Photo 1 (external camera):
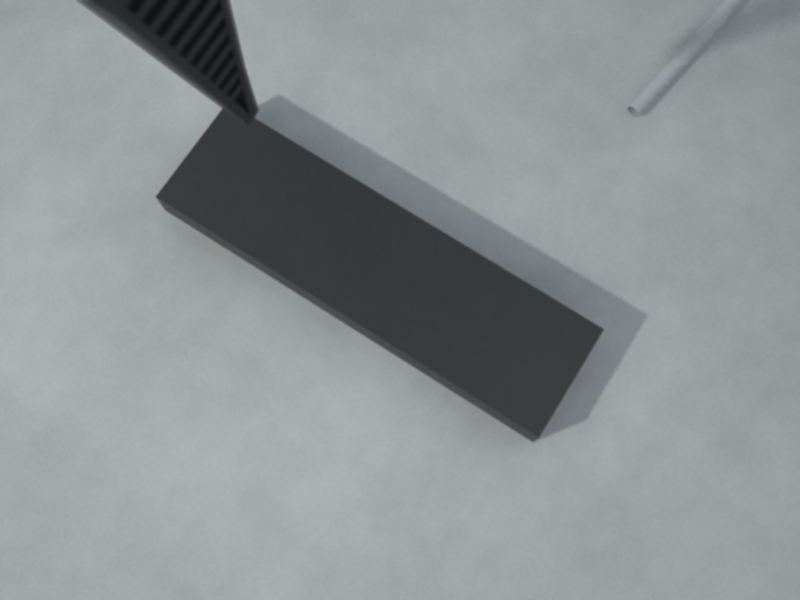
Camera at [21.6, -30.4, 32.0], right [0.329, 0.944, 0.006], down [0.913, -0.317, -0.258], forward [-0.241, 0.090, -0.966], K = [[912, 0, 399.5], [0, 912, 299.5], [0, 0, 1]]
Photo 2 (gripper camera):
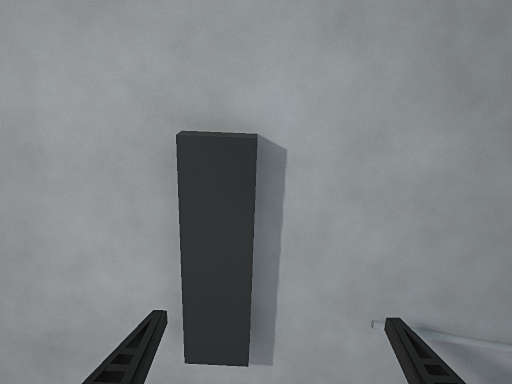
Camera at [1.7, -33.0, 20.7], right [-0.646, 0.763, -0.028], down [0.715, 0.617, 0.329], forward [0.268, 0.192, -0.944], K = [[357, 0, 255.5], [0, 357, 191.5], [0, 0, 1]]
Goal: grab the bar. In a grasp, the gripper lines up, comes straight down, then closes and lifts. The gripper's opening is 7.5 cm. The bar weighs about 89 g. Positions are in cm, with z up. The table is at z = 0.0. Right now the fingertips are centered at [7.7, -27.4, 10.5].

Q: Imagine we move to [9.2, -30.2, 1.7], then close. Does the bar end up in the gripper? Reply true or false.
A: false

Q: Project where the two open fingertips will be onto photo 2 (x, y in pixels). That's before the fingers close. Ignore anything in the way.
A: [152, 204] and [283, 207]

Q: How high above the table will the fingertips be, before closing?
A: 1.7 cm

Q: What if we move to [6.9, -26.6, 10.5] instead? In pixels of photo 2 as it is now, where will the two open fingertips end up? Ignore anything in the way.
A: [199, 315] and [418, 322]

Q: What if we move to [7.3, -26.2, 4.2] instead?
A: [223, 244] and [369, 248]

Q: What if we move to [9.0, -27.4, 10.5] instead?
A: [146, 338] and [357, 346]

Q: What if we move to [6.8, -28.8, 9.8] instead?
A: [156, 264] and [371, 271]

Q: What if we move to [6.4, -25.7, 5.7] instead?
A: [239, 253] and [399, 257]

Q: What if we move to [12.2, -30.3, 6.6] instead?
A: [82, 286] and [242, 291]
